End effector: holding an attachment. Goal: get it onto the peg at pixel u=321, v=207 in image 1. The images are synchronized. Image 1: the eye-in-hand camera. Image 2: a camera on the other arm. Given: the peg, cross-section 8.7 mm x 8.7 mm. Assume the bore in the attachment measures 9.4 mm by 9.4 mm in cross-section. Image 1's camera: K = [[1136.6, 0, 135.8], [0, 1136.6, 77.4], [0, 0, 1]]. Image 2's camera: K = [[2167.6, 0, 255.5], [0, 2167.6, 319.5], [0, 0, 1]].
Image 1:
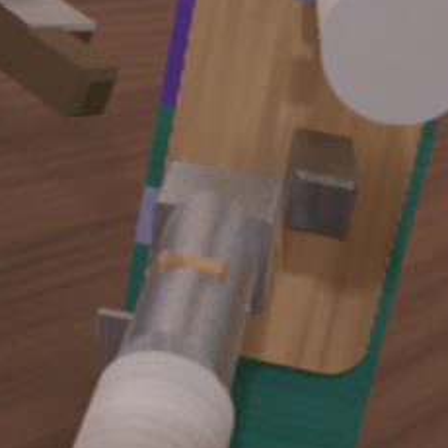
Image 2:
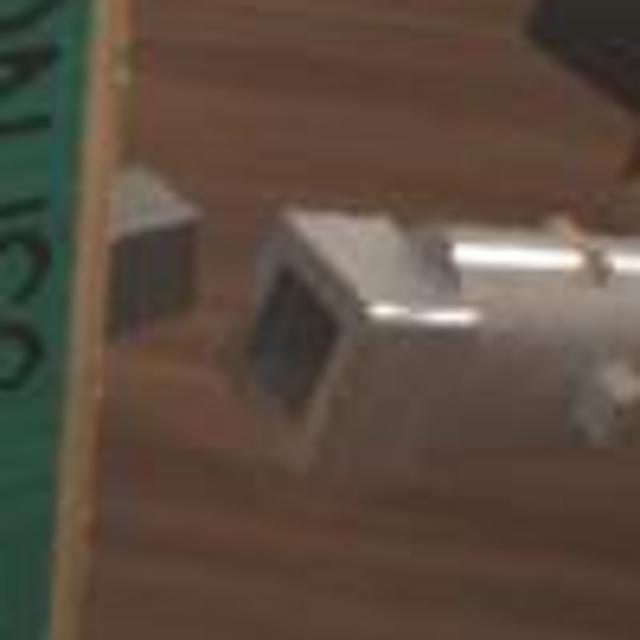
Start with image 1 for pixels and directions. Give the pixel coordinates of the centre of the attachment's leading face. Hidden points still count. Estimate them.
(222, 214)

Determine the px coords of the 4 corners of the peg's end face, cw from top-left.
(300, 179), (352, 189), (341, 236), (290, 226)

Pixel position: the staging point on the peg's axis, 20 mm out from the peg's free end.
(325, 272)

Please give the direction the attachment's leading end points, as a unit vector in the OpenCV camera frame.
[0.24, -0.47, 0.85]

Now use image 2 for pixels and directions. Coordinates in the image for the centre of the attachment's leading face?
(290, 342)

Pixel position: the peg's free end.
(177, 238)

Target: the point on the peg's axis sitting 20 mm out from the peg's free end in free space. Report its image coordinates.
(380, 193)

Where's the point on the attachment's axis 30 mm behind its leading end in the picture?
(582, 352)

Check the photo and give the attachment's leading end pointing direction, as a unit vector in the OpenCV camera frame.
[-0.82, -0.03, -0.57]

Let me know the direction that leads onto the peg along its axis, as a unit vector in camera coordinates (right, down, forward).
[-0.83, 0.21, -0.52]

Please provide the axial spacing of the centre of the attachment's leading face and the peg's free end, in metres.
0.0024 m

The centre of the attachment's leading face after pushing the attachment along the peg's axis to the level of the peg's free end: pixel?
(264, 349)

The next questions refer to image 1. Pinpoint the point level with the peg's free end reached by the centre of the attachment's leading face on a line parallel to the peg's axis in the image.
(223, 207)

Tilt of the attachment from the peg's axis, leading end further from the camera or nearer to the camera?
nearer

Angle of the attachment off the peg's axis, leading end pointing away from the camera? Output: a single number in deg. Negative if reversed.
-13

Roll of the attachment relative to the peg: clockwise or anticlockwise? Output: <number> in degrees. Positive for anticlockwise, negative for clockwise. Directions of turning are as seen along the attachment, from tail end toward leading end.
5

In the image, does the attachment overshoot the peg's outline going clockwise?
No.

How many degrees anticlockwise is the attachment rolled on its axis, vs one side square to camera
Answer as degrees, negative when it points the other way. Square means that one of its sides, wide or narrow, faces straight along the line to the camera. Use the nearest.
9

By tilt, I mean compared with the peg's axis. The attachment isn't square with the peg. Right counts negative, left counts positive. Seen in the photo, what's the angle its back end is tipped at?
7°

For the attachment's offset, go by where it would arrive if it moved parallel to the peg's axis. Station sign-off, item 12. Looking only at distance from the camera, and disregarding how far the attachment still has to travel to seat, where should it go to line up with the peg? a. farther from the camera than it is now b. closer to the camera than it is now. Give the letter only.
b

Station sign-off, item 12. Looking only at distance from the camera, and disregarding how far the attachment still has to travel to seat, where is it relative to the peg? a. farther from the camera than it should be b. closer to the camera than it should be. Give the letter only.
a

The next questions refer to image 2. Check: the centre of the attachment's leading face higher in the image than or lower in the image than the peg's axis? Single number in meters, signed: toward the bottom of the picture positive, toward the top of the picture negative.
0.0098

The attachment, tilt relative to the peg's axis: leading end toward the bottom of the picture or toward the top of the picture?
up

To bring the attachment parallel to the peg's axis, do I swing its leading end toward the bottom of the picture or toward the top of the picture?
down
